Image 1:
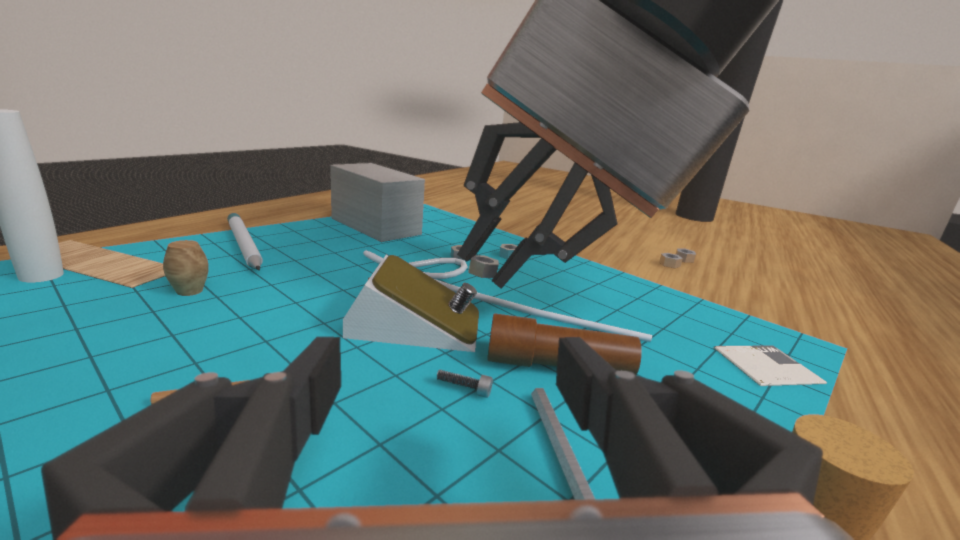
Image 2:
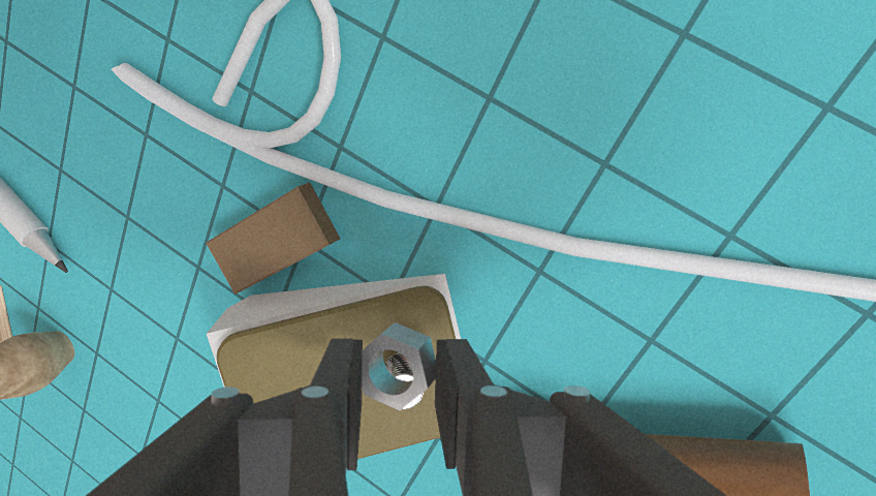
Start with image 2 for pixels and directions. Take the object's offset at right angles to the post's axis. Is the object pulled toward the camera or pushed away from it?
pulled

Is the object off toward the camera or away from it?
toward

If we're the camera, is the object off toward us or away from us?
toward us

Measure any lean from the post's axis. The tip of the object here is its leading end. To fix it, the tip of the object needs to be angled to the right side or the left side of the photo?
It needs to be angled to the left side.

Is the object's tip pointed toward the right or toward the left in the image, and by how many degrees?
Toward the right, 23°
